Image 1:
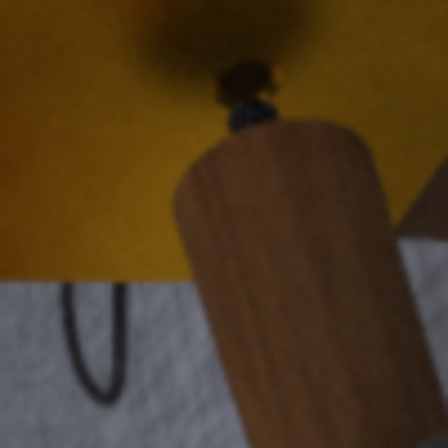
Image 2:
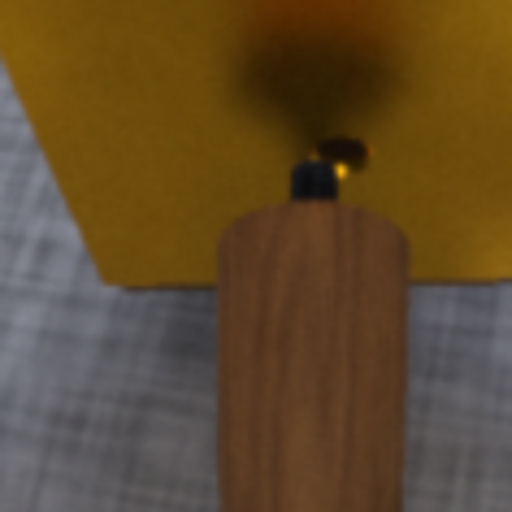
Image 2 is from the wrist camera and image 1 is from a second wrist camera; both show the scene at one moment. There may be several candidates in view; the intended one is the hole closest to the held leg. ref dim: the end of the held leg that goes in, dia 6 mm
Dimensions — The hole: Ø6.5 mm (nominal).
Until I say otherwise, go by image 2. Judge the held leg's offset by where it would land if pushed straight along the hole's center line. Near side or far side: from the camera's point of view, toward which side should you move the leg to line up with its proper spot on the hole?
Near side

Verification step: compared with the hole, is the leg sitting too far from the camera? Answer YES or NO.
YES

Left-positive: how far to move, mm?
-3.3 mm

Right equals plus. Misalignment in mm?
-3.3 mm
